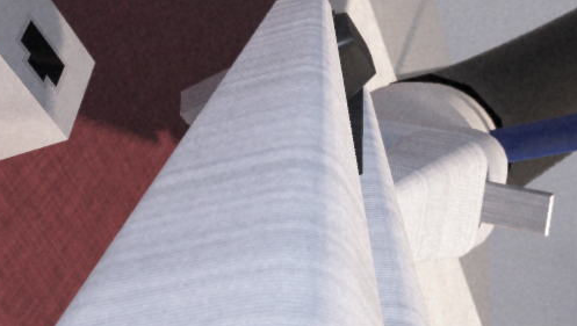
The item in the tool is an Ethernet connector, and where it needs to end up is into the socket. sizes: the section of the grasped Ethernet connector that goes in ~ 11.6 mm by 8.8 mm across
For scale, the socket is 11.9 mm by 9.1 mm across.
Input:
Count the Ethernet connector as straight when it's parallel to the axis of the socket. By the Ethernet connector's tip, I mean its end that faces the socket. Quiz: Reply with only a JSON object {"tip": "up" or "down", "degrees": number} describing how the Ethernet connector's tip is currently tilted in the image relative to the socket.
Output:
{"tip": "down", "degrees": 9}
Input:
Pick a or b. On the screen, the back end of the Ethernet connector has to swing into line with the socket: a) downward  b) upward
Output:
a
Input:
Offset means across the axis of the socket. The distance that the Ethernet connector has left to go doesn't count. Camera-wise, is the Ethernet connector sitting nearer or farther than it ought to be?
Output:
nearer
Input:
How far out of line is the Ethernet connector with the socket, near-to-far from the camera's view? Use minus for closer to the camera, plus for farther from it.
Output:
-4.0 mm
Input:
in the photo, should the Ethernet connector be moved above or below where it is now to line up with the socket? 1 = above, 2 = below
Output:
1
